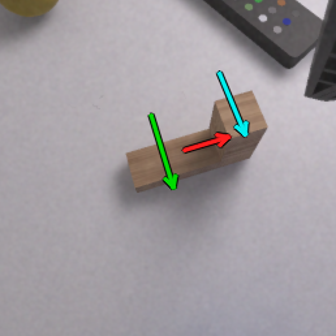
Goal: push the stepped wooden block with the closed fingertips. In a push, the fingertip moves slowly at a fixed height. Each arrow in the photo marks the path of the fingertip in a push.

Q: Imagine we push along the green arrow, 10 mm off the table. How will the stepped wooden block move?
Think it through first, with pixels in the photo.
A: The push goes from (151, 115) to (173, 187).
In the photo, it goes mostly down.
The center of mass is at (209, 143). Projected to the push's height, it's at (207, 149).
The push's line passes left of the center of mass.
Pushing down, left of the center of mass, turns it counterclockwise.
Answer: It slides, and turns counterclockwise by about 45° (seen from above).
